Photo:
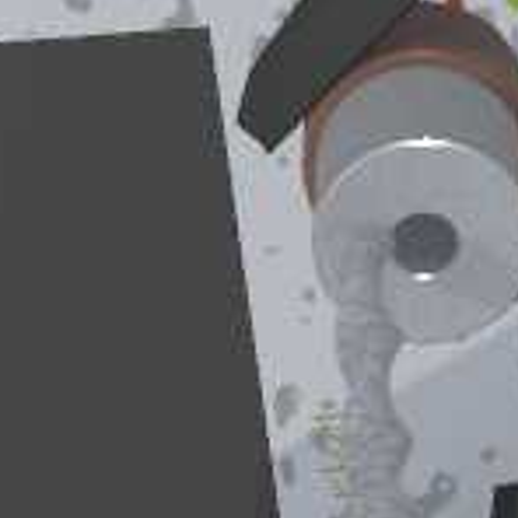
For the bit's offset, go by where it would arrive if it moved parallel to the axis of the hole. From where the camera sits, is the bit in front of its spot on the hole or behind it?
in front
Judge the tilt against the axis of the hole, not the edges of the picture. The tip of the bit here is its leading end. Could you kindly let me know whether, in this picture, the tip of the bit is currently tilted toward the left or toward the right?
The tip is tilted toward the left.
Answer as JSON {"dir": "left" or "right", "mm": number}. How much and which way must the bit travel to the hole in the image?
{"dir": "right", "mm": 6}
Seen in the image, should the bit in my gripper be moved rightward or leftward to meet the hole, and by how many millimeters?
Rightward, 6 mm
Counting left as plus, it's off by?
6 mm
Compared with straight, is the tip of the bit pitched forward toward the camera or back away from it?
The tip is pitched forward toward the camera.
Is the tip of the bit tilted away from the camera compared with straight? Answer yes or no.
no
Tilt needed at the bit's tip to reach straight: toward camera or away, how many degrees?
Away, 7°
